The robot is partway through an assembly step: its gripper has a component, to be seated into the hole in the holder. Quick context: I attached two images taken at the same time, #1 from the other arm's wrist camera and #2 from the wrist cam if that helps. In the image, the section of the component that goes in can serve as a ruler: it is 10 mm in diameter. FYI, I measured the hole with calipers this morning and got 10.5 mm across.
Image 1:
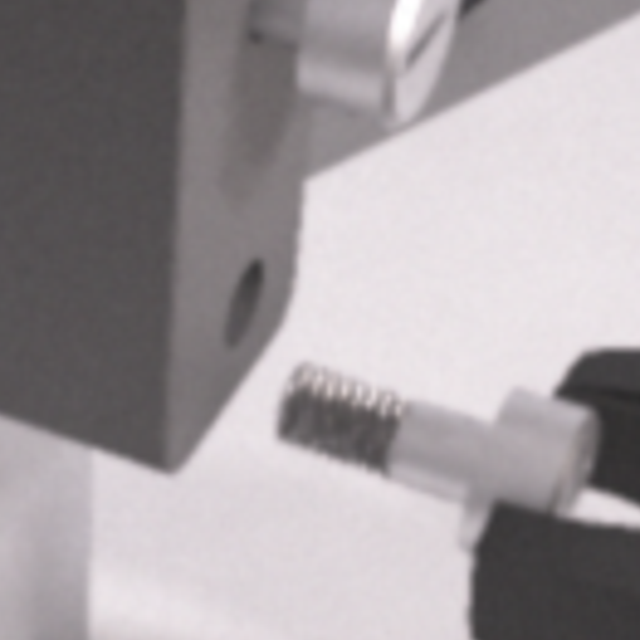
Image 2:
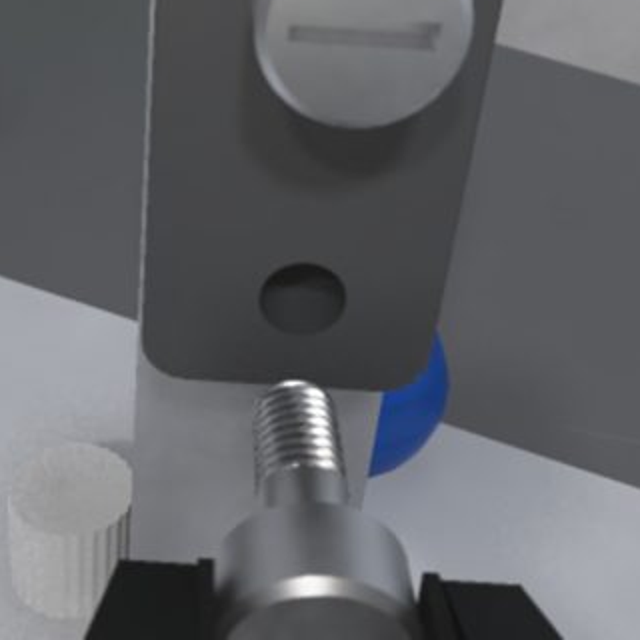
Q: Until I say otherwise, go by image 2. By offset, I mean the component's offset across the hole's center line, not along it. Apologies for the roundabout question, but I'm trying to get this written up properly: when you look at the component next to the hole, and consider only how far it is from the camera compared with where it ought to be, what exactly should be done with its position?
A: Move it closer to the camera

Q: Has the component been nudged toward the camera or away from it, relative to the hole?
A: Away from it

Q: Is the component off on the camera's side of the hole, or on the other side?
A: the other side

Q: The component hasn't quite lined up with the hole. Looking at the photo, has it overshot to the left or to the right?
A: It has overshot to the left.
